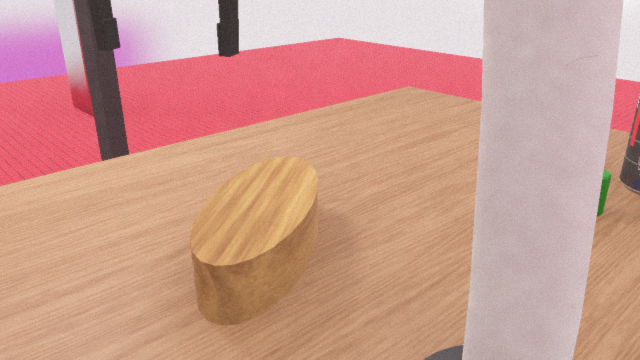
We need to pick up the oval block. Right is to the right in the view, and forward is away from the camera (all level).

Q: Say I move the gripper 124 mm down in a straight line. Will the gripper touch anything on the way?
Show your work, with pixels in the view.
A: Path of the gripper's tip: (167, 51) to (184, 206)
Height above the table: 133 mm to 9 mm
After 94 mm, a finger hits the oval block at (230, 181).
Answer: Yes
